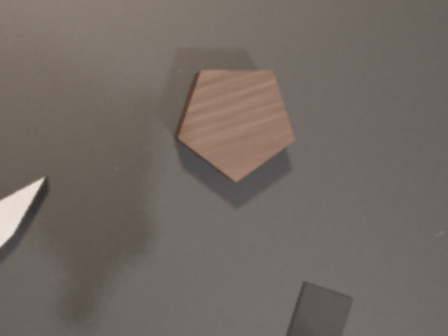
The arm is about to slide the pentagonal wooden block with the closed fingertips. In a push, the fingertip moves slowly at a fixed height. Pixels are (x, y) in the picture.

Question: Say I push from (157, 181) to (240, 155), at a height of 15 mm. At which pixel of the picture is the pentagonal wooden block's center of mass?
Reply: (232, 120)

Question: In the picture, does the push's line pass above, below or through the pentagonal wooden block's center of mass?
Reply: Below it

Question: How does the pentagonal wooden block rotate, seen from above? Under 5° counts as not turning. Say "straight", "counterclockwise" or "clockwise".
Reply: counterclockwise
